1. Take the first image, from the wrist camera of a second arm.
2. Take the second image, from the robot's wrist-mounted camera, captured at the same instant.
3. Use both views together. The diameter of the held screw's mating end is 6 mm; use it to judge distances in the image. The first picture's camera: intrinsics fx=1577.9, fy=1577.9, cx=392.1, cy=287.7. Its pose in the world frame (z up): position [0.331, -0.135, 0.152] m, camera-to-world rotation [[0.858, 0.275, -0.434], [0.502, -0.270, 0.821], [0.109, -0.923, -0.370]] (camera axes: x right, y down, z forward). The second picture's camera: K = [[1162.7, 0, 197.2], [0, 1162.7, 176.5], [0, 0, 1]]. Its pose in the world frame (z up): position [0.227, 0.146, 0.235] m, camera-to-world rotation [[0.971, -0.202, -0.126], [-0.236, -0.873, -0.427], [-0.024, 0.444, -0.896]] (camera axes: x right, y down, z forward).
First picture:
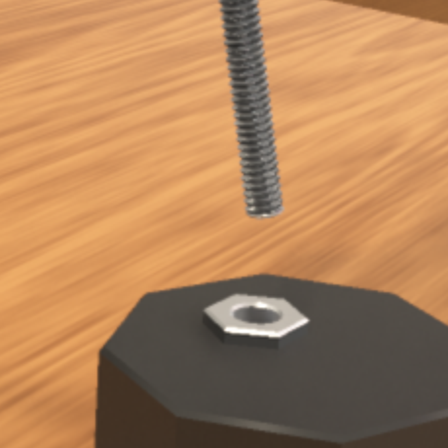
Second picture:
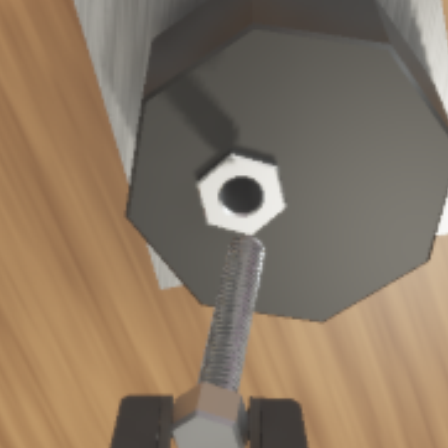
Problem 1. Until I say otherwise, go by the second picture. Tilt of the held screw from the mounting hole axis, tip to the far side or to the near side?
Near side

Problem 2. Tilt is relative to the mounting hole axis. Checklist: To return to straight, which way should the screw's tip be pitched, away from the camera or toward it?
The tip should be pitched 8° away from the camera.

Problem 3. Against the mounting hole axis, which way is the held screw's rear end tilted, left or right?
Left

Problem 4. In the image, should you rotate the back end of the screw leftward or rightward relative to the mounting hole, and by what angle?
Rightward, 8°

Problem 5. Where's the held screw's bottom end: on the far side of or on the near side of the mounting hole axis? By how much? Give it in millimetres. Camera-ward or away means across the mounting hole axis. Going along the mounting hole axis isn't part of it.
Far side, 0.7 mm
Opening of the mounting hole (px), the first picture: (256, 313)
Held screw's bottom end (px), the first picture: (265, 212)
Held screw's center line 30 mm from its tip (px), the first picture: (240, 16)
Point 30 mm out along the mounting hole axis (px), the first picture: (272, 127)
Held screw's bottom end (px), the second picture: (247, 248)
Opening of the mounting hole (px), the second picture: (241, 196)
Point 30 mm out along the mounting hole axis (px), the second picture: (243, 288)
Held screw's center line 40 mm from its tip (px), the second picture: (208, 430)
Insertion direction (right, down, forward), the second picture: [0.02, -0.44, 0.90]
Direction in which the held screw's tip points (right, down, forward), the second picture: [0.16, -0.56, 0.81]
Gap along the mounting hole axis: 16.9 mm
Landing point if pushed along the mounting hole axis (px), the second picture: (245, 200)
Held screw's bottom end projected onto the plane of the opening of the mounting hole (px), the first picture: (256, 315)
